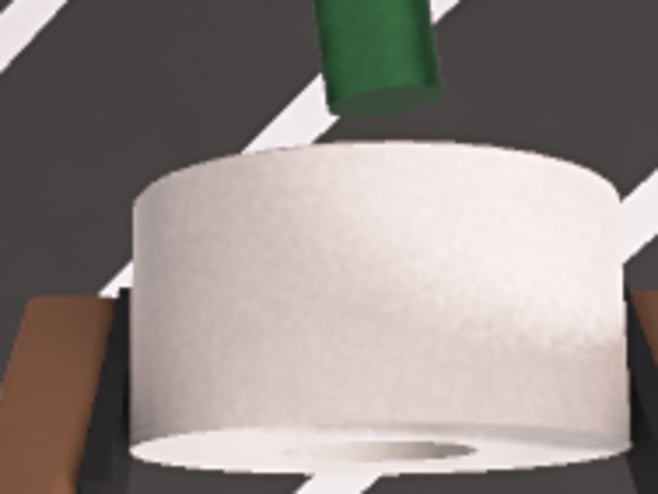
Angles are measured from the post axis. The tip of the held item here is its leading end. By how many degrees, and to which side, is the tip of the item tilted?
7° to the right

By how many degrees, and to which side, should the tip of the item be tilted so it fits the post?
7° to the left

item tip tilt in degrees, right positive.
7

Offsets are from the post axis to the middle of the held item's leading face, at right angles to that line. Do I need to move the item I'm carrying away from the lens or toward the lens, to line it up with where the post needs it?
I need to move it away from the lens.

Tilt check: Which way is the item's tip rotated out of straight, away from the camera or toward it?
The tip is rotated 5° away from the camera.

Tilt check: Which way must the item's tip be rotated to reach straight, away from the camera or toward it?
The tip must be rotated 5° toward the camera.

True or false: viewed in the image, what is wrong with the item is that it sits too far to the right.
False

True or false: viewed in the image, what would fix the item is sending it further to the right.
True

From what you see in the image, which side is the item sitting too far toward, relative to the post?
The left
